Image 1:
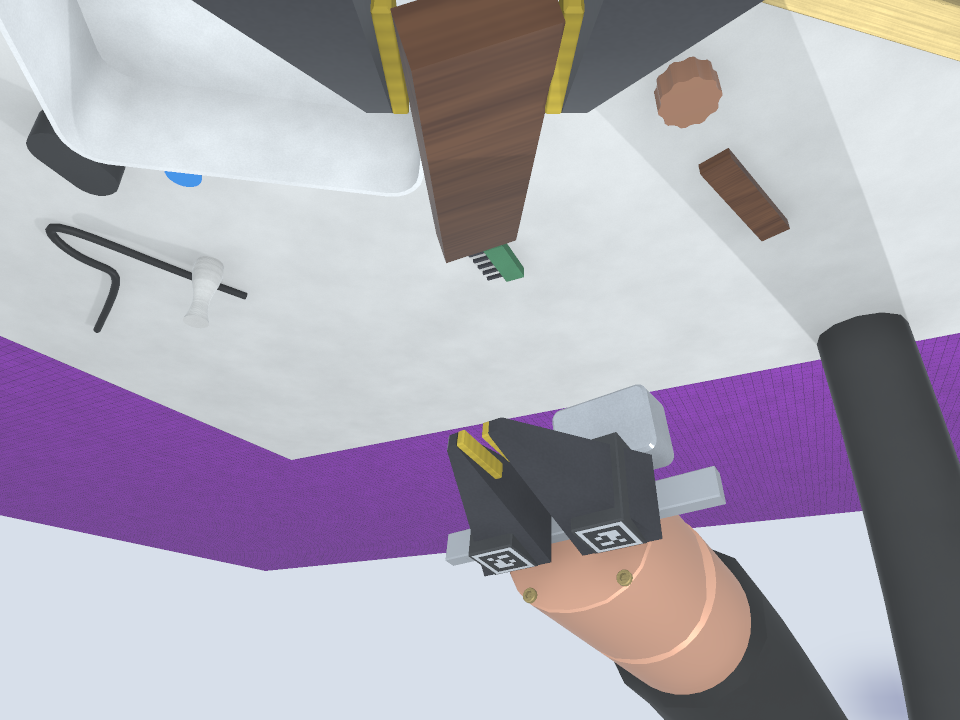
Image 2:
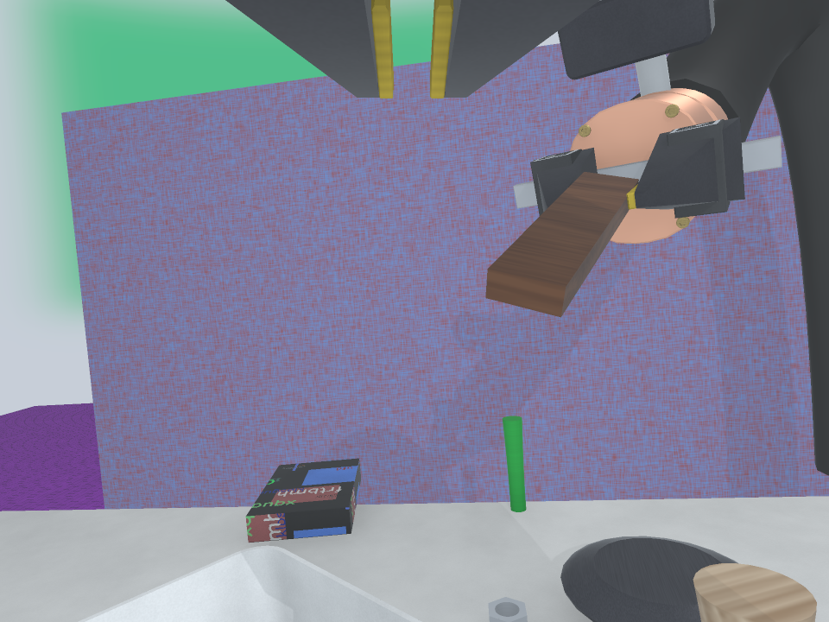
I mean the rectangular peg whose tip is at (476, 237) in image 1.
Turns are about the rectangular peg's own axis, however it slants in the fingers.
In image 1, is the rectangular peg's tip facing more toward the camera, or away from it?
away
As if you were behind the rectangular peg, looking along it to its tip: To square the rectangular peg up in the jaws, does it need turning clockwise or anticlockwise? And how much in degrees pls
clockwise, 19°
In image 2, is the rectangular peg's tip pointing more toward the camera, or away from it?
toward
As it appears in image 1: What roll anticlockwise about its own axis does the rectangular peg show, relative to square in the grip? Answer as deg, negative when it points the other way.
19
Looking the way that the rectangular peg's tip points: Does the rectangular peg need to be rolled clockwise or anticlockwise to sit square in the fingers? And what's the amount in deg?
clockwise, 19°
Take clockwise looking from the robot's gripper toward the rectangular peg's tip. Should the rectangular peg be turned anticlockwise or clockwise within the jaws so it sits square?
clockwise
